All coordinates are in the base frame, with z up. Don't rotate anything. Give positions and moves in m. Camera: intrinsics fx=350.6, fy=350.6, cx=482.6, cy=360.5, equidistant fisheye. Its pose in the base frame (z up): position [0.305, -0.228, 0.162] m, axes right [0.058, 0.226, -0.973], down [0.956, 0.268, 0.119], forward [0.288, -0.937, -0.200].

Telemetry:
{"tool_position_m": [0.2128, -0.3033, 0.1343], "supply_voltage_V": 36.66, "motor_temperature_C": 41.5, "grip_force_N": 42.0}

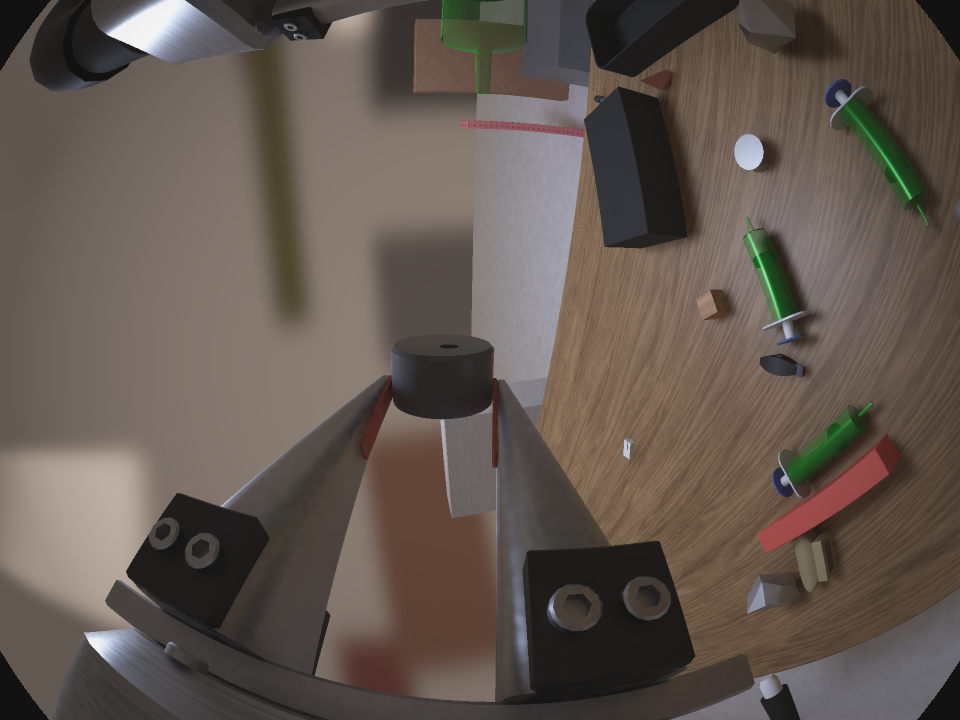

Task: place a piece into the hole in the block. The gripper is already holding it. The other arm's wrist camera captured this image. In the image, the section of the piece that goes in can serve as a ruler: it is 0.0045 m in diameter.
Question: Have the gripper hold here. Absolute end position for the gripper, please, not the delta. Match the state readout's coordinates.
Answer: [0.2128, -0.3033, 0.1343]
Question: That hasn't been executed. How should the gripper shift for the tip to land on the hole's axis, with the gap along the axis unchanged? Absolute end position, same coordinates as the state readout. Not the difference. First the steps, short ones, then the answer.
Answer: Now at [0.2128, -0.3033, 0.1343]
Move by [-0.0006, -0.0016, 0.0066]
x: 0.2128 - 0.0006 = 0.2122
y: -0.3033 - 0.0016 = -0.3049
z: 0.1343 + 0.0066 = 0.1409
Answer: [0.2122, -0.3049, 0.1409]
